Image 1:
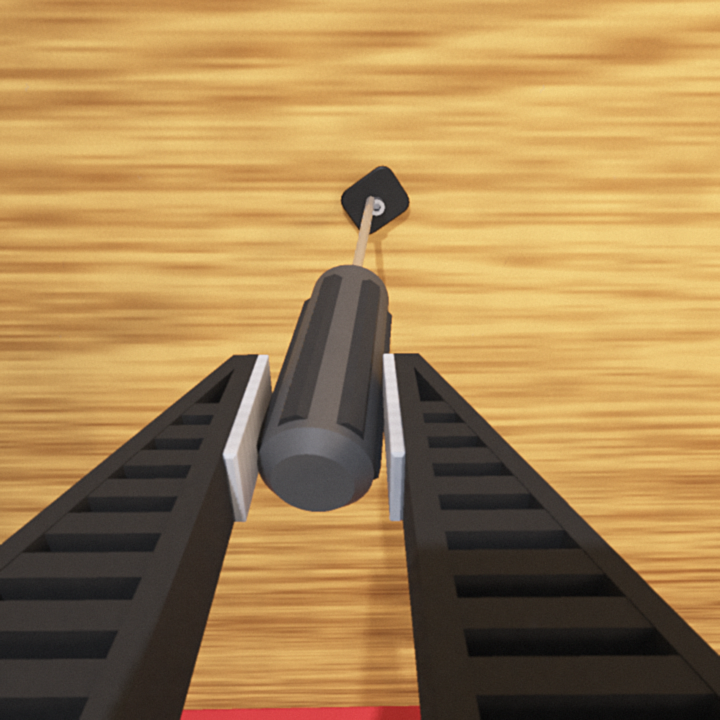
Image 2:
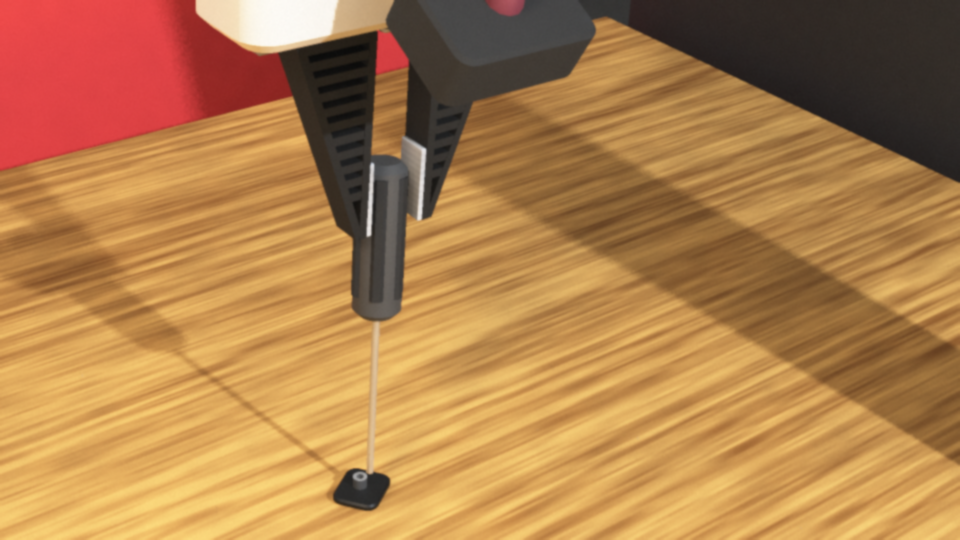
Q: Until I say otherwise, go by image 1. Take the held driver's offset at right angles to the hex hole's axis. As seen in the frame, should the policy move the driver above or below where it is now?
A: Below

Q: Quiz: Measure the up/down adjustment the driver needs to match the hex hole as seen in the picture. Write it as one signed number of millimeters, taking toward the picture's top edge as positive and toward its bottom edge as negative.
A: -3.7 mm

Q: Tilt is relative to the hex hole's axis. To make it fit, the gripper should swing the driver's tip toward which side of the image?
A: Left

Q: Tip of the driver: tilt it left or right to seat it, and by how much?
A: Left by 6°

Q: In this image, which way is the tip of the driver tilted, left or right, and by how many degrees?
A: Right, 6 degrees

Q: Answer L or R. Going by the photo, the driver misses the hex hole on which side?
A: L

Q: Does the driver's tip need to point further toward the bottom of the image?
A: Yes
